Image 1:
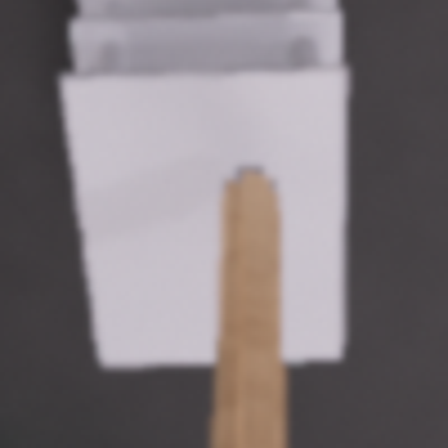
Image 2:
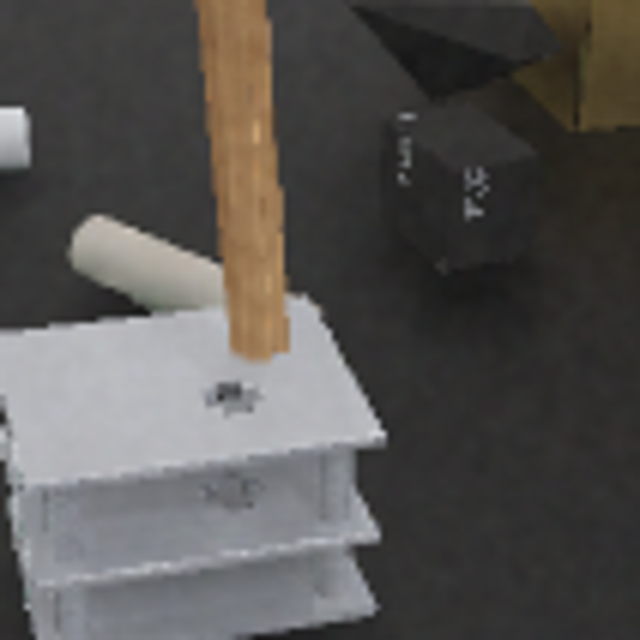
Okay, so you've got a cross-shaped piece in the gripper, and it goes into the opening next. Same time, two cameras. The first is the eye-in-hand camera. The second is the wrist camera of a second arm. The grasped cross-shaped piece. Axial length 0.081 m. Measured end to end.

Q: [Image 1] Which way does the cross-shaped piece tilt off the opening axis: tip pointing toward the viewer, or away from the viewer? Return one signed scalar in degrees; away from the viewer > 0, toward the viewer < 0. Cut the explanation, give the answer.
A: -4

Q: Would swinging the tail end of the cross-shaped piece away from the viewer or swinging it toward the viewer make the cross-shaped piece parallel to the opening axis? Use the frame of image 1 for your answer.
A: Toward

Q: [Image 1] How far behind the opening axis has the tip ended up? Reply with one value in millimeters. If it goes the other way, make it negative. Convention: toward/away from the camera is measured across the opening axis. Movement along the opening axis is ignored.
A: -4.0

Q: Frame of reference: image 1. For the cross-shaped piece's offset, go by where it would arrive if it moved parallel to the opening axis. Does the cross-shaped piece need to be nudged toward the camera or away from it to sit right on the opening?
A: Away from it
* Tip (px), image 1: (250, 196)
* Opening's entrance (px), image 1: (249, 191)
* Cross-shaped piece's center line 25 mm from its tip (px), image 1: (249, 310)
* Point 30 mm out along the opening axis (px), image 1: (251, 311)
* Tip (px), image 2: (260, 347)
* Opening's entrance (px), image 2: (233, 396)
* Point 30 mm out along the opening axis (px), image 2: (232, 208)
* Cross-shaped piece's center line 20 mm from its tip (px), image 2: (250, 221)
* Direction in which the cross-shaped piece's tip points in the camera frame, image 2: [0.05, 0.81, 0.58]
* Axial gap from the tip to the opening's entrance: 7.9 mm
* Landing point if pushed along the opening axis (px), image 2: (260, 394)
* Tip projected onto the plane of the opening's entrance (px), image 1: (249, 167)

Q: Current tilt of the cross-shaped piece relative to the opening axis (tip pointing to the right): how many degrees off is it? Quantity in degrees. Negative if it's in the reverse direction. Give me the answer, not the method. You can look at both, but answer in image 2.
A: 4

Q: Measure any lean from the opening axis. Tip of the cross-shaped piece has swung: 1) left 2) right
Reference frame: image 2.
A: 2
